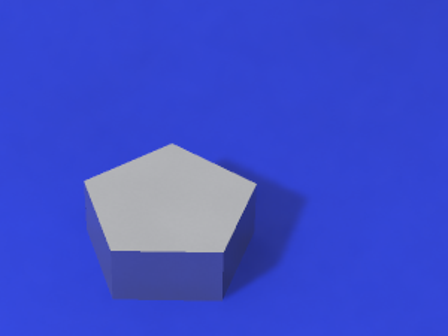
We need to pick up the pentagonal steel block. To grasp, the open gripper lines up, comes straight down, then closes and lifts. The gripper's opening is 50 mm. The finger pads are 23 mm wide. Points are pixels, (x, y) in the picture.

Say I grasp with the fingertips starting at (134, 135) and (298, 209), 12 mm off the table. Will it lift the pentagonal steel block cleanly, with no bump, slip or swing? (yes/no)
yes
